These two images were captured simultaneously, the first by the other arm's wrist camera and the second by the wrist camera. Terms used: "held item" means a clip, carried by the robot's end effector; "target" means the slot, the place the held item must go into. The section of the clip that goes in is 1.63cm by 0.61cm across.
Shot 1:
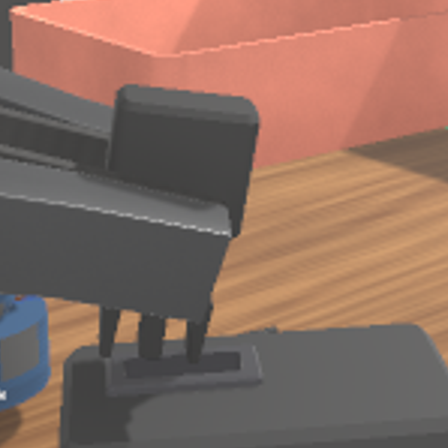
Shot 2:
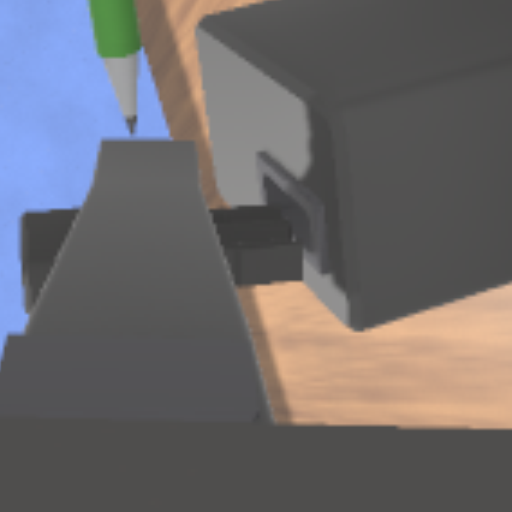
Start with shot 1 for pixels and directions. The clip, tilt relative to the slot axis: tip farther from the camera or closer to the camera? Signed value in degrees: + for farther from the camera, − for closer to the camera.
7

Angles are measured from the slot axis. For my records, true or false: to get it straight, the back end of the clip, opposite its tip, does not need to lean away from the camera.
False

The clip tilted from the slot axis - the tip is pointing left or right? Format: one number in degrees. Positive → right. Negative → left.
-10

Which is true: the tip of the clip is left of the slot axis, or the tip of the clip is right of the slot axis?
left

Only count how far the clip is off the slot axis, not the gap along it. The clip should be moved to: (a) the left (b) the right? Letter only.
b

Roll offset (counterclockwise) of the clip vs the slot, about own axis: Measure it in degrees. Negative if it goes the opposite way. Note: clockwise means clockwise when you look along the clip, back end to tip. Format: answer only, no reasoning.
2

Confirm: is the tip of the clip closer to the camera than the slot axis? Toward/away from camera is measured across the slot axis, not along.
no

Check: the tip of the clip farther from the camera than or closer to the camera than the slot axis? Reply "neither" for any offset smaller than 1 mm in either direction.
farther
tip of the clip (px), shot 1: [148, 349]
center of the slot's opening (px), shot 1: [183, 364]
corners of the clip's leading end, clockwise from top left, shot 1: [98, 335], [195, 343], [198, 364], [99, 356]
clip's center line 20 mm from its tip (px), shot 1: [168, 227]
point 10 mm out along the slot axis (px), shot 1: [180, 300]
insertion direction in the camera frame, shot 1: [0.02, 0.99, 0.17]
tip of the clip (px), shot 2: [290, 240]
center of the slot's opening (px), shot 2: [286, 212]
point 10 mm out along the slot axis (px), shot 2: [226, 229]
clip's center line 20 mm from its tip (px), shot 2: [157, 252]
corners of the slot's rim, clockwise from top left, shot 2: [261, 170], [308, 213], [313, 256], [266, 210]
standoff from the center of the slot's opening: 1.8 mm
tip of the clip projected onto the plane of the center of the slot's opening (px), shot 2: [301, 237]
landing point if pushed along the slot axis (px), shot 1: [148, 361]
